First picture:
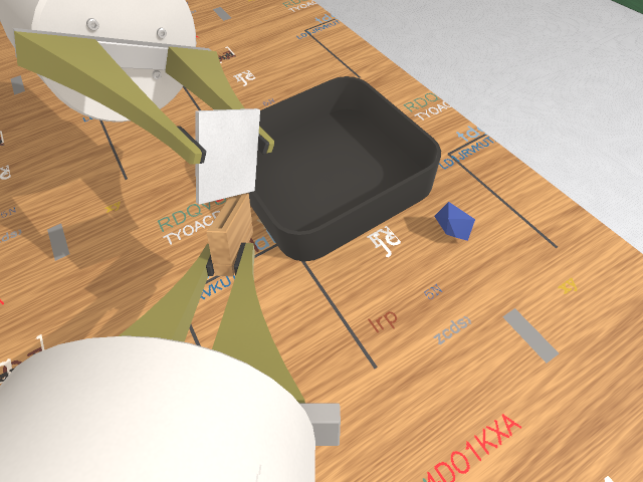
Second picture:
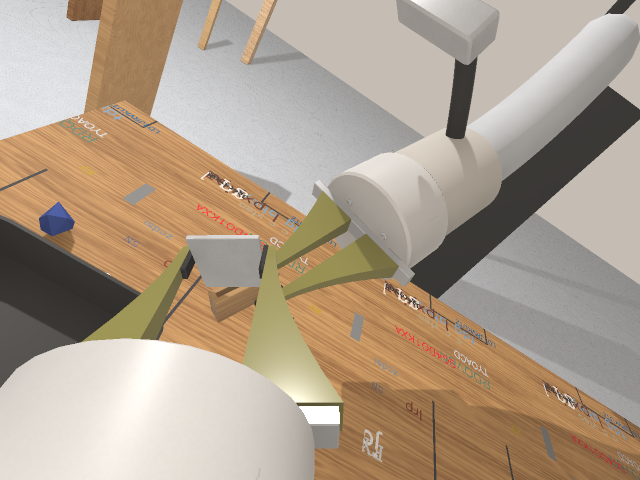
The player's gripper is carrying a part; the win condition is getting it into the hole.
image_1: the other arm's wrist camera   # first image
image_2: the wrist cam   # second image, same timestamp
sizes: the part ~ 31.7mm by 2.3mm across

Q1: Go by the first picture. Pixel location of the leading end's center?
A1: (227, 196)

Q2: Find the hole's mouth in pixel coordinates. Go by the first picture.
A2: (229, 210)

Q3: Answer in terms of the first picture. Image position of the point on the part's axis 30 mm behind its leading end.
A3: (229, 131)

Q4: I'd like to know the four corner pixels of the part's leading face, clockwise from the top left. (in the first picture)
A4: (195, 202), (251, 189), (254, 191), (199, 204)

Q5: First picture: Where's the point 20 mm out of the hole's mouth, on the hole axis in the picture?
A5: (223, 168)

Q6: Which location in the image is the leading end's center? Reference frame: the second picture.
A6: (237, 285)

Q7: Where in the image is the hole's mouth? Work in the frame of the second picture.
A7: (244, 281)

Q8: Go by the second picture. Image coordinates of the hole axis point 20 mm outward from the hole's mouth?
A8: (244, 261)

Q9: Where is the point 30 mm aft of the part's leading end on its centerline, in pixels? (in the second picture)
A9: (226, 249)

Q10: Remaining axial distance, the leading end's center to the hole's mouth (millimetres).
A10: 4.2 mm

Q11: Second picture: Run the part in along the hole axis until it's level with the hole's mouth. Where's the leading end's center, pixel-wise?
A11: (237, 289)

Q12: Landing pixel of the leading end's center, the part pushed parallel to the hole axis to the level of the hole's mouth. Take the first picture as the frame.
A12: (228, 204)

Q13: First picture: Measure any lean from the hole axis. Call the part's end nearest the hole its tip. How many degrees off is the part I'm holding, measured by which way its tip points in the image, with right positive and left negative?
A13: -9°

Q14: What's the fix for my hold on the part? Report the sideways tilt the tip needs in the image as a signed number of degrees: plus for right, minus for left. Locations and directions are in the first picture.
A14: 9°

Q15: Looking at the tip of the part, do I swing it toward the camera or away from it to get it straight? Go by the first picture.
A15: Away

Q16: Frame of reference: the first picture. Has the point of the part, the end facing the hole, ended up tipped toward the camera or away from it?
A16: Toward the camera

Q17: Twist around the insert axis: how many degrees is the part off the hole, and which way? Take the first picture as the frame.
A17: 35°, clockwise

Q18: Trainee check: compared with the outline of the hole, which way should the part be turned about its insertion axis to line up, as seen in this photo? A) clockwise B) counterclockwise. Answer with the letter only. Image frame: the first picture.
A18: B

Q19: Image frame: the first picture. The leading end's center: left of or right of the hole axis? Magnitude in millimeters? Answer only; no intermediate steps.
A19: left, 0.2 mm

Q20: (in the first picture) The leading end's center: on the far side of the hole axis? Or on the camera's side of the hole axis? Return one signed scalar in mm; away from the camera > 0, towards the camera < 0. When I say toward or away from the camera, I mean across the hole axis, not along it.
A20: +5.8

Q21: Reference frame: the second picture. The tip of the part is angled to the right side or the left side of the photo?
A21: It is angled to the right side.
